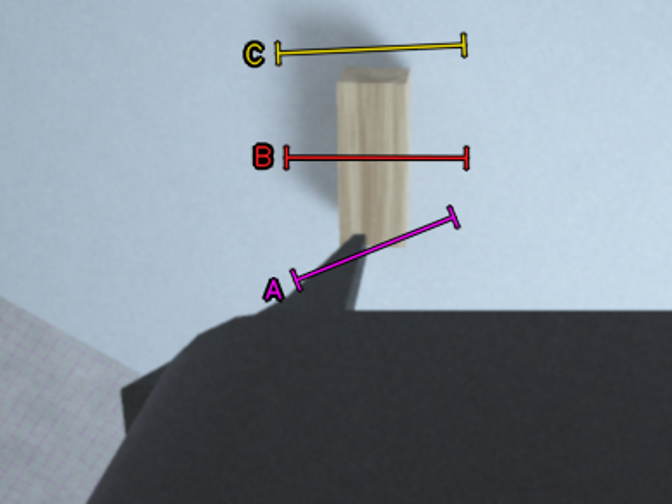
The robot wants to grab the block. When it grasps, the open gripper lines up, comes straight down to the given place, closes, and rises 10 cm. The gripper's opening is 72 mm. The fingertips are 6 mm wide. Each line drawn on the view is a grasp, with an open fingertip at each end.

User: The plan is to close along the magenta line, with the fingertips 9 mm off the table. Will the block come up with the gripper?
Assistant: No.
